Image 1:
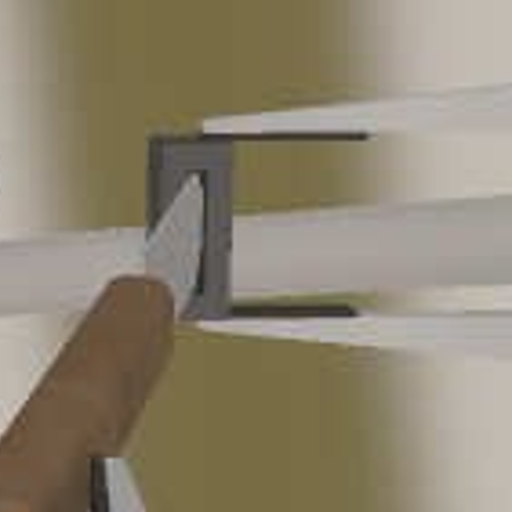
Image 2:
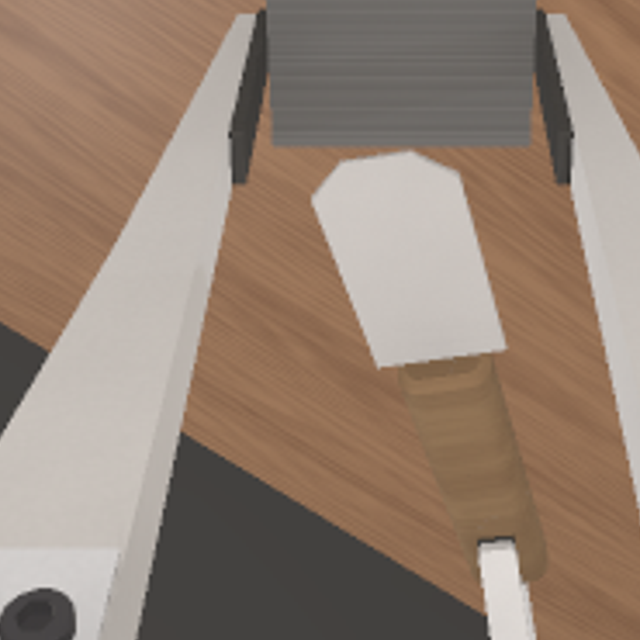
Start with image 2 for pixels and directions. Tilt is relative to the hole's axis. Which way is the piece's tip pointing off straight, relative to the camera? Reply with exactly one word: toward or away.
toward
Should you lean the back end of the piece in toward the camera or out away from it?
toward
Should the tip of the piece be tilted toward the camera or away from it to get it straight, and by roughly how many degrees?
Away from the camera, 17°
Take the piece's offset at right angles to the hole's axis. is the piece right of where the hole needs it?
no
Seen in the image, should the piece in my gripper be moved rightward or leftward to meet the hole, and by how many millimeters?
Rightward, 4.3 mm
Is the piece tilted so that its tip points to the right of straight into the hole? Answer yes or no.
no
